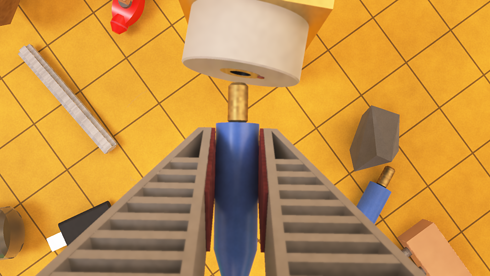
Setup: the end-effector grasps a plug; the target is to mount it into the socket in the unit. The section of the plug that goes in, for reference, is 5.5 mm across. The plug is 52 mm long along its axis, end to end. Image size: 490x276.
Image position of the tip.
(238, 83)

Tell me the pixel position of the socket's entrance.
(240, 73)

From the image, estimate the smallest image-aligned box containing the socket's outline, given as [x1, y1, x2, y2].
[229, 70, 250, 75]

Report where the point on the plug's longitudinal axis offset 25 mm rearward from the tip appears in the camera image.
(236, 175)

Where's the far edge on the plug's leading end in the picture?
(238, 84)

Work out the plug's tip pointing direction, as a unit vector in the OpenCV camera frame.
[0.02, -1.00, 0.03]

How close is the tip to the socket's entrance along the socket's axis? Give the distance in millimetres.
3 mm

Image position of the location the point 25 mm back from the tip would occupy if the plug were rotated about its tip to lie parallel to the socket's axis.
(222, 174)

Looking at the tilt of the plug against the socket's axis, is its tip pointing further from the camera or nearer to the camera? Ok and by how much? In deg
0°

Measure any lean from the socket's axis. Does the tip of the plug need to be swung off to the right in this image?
Yes.

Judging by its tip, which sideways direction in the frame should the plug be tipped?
Right

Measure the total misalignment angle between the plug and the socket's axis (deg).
9
